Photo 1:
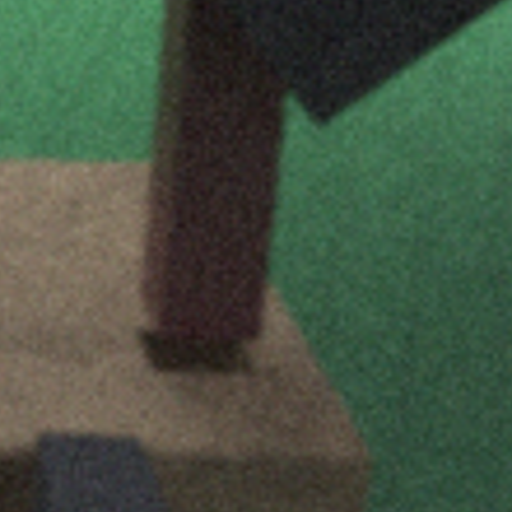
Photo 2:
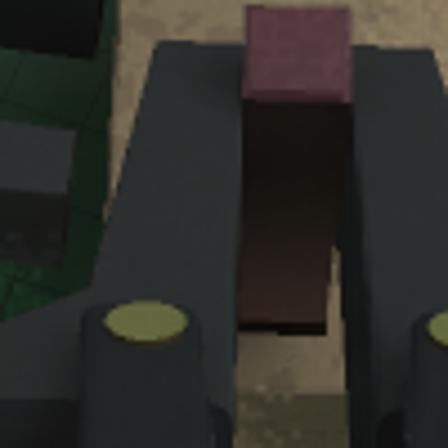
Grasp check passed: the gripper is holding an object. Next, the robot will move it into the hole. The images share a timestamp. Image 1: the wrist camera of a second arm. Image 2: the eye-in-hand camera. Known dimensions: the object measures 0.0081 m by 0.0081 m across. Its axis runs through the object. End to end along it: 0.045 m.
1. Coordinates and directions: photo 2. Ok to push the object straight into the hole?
Yes. It's lined up and straight, so push it straight in.

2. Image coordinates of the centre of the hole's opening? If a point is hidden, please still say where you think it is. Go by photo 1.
x=195, y=350

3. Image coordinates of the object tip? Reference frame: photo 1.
x=198, y=323

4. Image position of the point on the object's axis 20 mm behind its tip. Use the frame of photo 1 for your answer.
x=222, y=78

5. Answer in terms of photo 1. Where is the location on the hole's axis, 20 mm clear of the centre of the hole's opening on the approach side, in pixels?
x=219, y=108

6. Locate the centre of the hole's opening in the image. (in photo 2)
x=282, y=293

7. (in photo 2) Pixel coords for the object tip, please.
x=282, y=284

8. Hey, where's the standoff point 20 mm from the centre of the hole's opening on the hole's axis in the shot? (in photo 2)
x=286, y=203

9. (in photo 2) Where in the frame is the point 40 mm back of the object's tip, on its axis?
x=296, y=78

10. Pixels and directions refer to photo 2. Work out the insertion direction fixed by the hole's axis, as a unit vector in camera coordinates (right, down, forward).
[0.06, 0.37, 0.93]

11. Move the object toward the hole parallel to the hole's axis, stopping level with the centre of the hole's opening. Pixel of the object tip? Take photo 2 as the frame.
x=282, y=293

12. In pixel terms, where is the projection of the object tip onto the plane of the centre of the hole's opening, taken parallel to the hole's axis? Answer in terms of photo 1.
x=195, y=350
